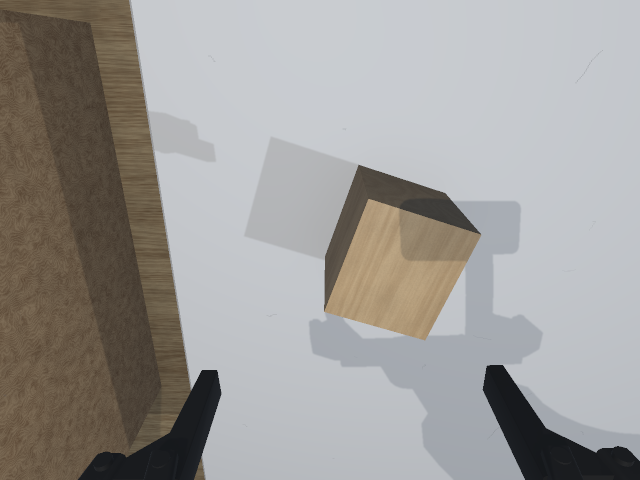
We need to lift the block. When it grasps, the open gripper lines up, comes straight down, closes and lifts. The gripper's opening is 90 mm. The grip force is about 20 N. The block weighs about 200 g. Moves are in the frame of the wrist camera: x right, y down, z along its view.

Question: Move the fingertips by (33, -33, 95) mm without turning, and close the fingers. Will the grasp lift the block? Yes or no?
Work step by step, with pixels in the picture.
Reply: Open fingertips: (317, 267) and (475, 263)
Their height above the table: 62 mm
Way in: clear.
The fingers overlap it by 10 mm from their tips.
Width at the pads: 70 mm
Once gripped, the pads press on it about 20° from head-on.
Weight: about 200 g
Center of mass: (389, 247), 1 mm horizontally from the middle of where it's gripped
The pads can hold that.
Answer: Yes
